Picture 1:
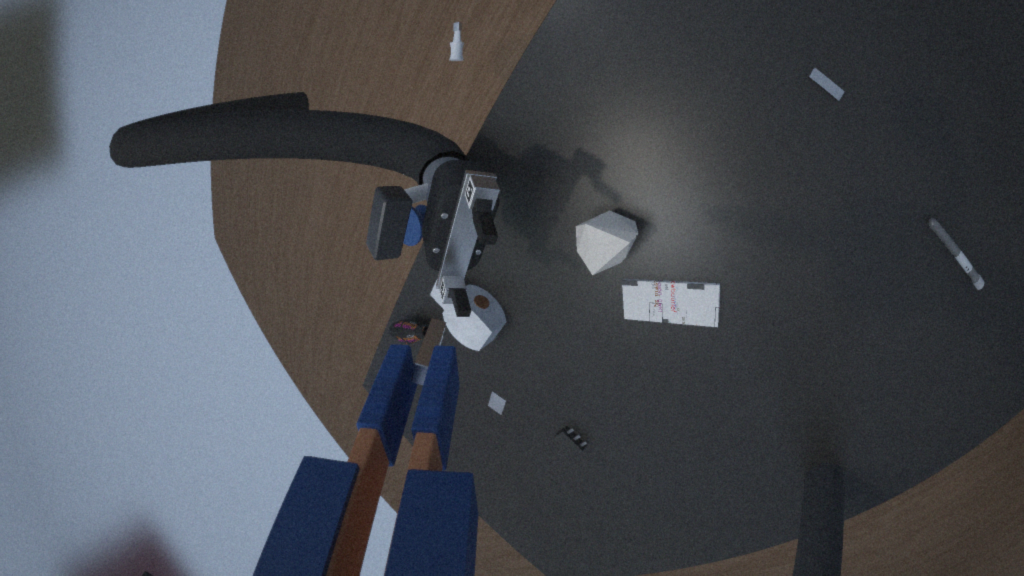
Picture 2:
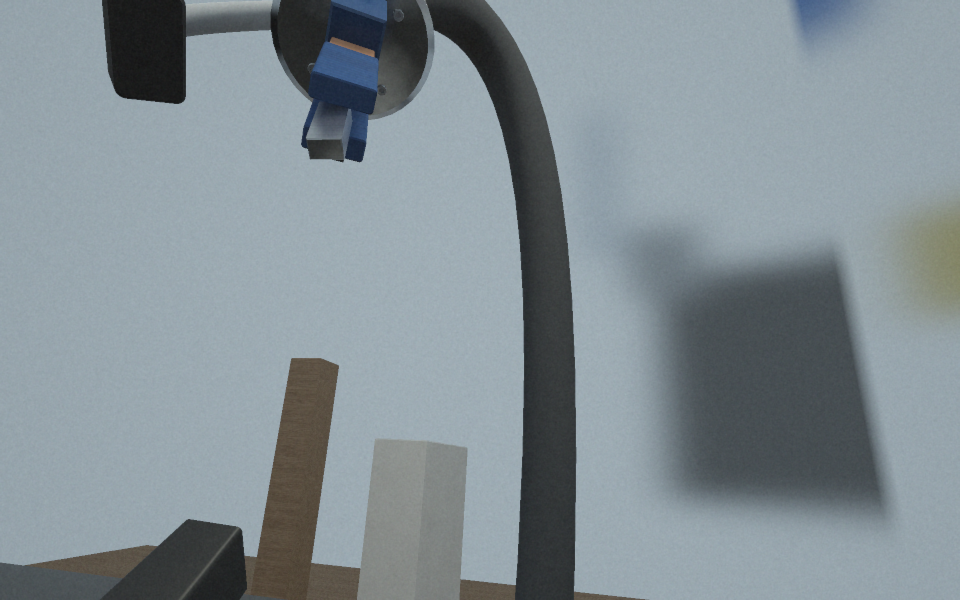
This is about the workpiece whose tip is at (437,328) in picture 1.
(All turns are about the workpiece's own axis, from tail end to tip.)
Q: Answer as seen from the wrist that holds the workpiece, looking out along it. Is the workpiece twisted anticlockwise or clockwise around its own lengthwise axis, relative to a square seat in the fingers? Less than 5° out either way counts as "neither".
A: clockwise
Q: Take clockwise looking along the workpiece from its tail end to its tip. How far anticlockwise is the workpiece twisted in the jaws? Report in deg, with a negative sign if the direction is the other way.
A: -17.2
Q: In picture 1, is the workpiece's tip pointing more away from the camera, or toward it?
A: away
